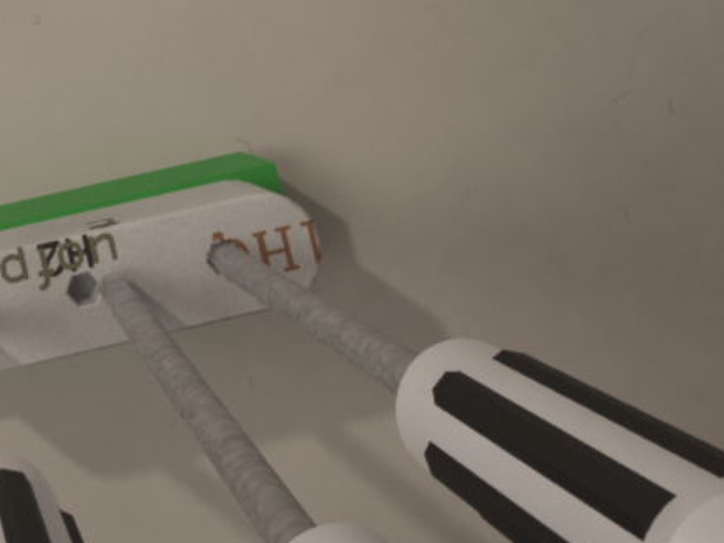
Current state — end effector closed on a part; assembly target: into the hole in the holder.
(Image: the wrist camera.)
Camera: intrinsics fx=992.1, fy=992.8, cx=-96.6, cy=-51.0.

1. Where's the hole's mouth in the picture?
[84, 290]
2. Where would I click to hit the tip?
[113, 286]
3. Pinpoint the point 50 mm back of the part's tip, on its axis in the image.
[207, 418]
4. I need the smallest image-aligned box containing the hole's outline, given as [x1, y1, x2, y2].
[68, 273, 100, 306]
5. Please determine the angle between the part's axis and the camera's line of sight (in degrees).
25.6°
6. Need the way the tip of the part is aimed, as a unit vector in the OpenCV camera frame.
[-0.06, -0.04, 1.00]
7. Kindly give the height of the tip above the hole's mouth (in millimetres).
2.2 mm
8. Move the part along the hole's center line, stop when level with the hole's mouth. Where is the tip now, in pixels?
[110, 283]
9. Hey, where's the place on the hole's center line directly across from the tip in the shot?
[87, 292]
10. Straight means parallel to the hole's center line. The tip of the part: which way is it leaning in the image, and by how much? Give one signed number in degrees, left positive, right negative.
1.8°
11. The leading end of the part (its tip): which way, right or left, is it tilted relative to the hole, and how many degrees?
Left, 1.8°
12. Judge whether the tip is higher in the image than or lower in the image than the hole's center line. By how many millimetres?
Higher, 1.2 mm
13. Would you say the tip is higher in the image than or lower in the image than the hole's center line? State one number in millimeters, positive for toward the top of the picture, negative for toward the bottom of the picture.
1.2
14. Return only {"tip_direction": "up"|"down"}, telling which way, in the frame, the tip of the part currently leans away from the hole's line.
{"tip_direction": "up"}
